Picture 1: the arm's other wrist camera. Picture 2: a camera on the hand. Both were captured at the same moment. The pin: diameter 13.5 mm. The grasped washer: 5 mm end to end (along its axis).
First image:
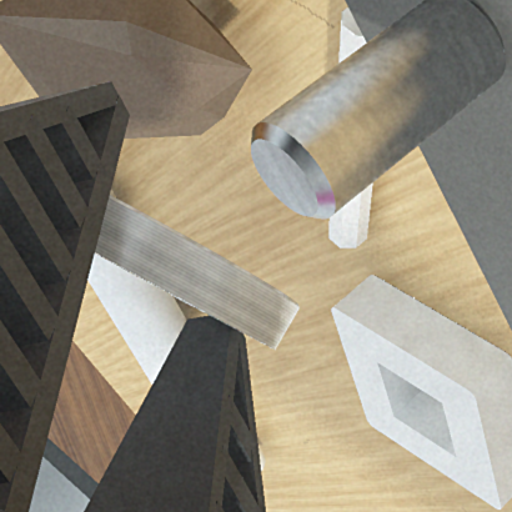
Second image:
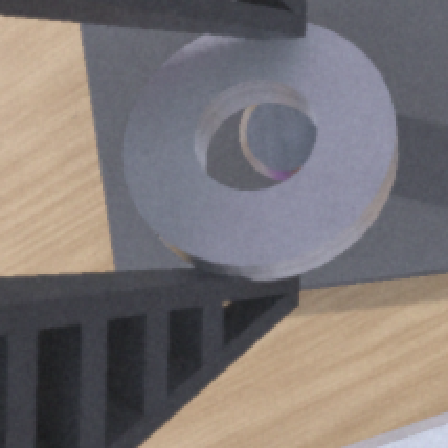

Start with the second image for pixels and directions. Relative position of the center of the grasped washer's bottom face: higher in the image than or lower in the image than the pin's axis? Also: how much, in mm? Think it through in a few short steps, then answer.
Leading end at (263, 154), pin at (283, 132)
Gap along the axis ≈ 14.8 mm
Pushed straight on, it lands at (288, 154)
Its miss has a component of 22.6 px down in the image
Scale that way ≈ 7.25 px/mm
Offset = 22.6 / 7.25 = 3.1 mm
=> Lower, 3.1 mm

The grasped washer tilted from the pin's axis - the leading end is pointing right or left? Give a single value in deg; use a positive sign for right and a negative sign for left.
-1

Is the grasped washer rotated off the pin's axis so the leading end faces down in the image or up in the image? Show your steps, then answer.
Leading end at (263, 154)
10 mm back along its center line: (246, 114)
If it were straight, that would be at (242, 154)
The difference has a component of 40.1 px up in the image
At about 9.05 px/mm, that's 40.1 / 9.05 = 4.4 mm
Its tail end leans asin(4.4 / 10) = 26° that way, so its leading end points down in the image
=> Down
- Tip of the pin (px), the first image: (284, 178)
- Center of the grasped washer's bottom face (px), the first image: (167, 233)
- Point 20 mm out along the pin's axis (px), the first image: (144, 286)
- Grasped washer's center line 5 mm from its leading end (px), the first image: (142, 273)
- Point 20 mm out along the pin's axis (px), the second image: (247, 127)
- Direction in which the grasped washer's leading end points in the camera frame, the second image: [0.21, 0.44, 0.87]
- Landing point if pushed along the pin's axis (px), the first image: (270, 155)
